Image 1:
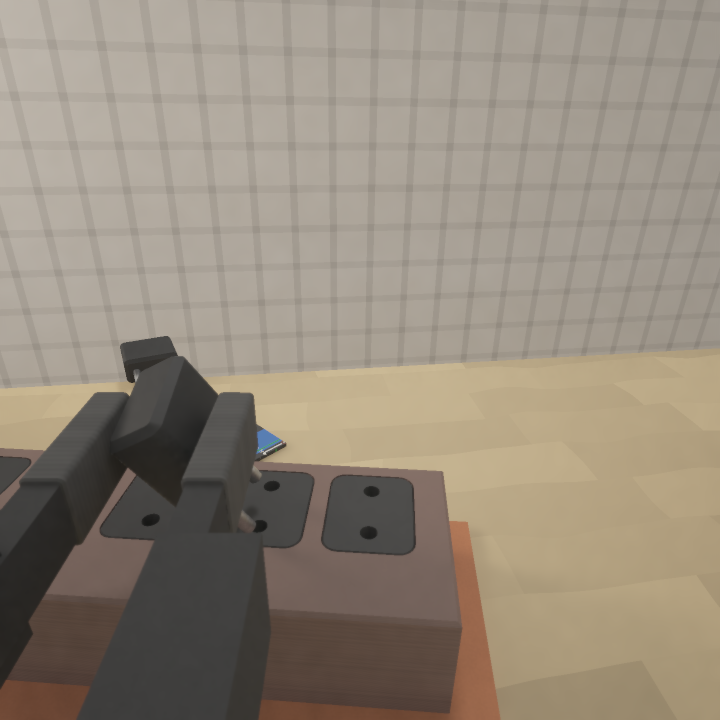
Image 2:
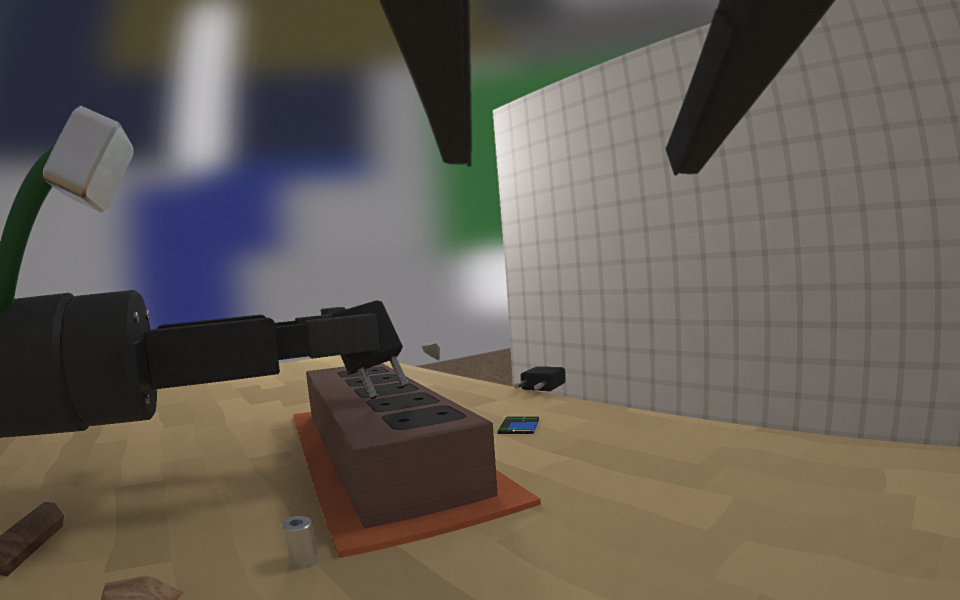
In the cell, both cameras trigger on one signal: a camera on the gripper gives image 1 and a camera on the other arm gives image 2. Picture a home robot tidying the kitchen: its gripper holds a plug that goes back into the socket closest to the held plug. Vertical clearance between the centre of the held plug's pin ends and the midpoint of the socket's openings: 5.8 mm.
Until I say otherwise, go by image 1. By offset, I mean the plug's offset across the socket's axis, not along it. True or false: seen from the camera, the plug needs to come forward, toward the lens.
False
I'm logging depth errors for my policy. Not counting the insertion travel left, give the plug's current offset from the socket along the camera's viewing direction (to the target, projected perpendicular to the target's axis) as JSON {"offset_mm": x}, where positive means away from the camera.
{"offset_mm": -4.6}
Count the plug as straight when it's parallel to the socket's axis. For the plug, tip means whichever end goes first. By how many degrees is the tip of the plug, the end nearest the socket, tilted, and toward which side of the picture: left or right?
30° to the right
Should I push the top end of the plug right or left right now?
Right
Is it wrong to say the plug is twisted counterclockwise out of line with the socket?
No
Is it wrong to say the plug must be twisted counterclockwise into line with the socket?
Yes
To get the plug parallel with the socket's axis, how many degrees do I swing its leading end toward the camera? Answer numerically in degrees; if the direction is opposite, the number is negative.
+5
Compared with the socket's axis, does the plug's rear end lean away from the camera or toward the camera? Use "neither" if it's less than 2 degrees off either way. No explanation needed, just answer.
Toward
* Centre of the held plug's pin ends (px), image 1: (253, 502)
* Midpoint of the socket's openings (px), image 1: (265, 505)
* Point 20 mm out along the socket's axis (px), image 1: (261, 454)
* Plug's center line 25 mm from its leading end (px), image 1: (204, 454)
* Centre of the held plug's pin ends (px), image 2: (390, 391)
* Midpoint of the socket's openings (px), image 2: (401, 401)
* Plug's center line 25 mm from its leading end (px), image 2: (371, 350)
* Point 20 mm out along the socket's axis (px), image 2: (398, 365)
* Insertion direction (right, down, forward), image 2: [0.07, 1.00, 0.05]
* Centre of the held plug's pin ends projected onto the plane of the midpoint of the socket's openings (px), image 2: (391, 402)
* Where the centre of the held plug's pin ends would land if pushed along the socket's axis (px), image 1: (255, 516)
